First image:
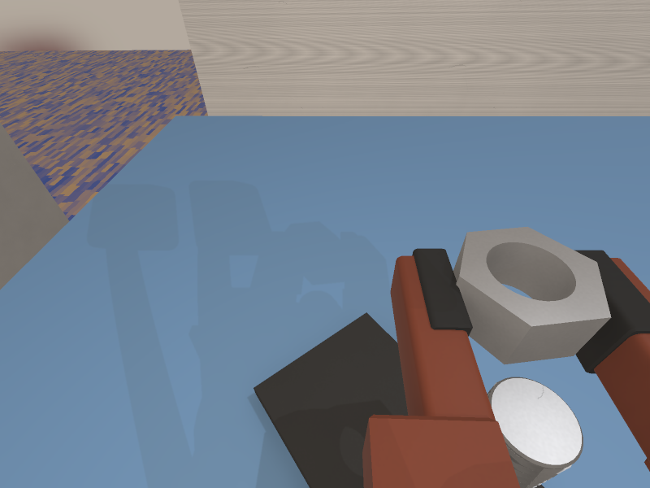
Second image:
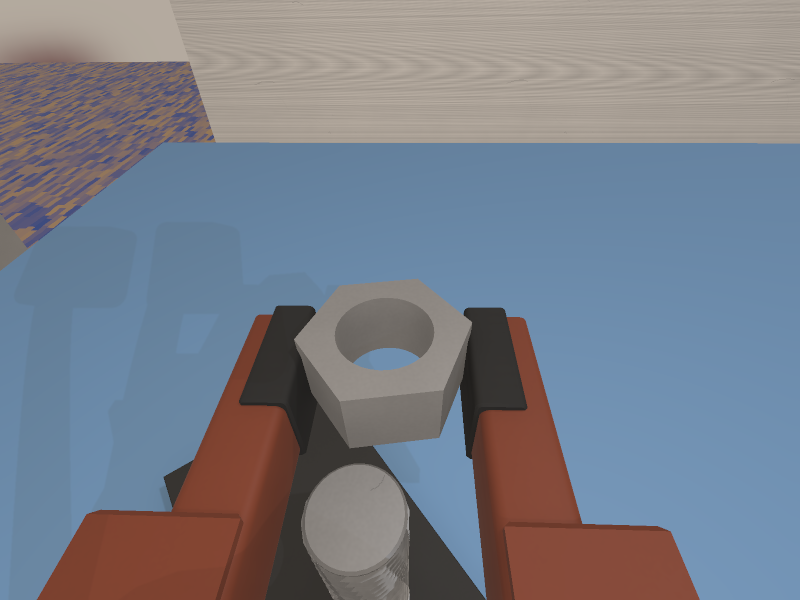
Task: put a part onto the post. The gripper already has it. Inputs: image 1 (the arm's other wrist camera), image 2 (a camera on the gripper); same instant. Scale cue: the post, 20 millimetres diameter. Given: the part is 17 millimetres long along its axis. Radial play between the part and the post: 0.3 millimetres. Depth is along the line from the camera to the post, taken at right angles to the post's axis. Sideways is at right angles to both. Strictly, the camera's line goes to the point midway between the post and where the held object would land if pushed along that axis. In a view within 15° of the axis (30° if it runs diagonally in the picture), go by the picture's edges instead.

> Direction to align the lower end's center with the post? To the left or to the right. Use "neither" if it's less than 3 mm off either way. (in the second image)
left
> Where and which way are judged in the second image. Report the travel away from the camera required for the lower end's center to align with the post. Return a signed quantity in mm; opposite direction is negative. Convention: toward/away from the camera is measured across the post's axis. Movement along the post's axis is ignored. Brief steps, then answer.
The second image: lower end at (387, 380), post at (355, 513)
The first image: lower end at (505, 309), post at (534, 417)
Let g be the gap along the axis, d the offset away from the second image's camera, and s the offset to the right in the second image
s ≈ 9.9 mm
In the second image it looks 24.3 mm out along the axis: 0.35 g + 0.92 d - 0.16 s = 24.3
In the first image it looks 16.2 mm out along the axis: 0.56 g + 0.3 d + 0.77 s = 16.2
Solving: g = 0.3 mm, d = 28.0 mm
Answer: -28.0
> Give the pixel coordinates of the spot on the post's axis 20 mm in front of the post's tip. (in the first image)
(581, 375)
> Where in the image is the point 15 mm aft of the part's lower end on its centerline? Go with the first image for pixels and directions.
(526, 274)
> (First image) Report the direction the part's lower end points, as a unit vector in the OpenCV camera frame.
[0.02, 0.74, 0.67]
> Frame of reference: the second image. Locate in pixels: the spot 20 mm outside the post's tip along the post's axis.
(342, 462)
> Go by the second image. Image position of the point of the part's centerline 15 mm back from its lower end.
(385, 337)
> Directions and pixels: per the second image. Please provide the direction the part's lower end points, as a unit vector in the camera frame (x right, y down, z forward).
[0.02, 0.74, 0.67]
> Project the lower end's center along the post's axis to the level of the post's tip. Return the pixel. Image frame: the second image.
(387, 381)
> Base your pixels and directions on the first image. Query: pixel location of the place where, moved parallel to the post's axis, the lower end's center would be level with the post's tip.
(505, 310)
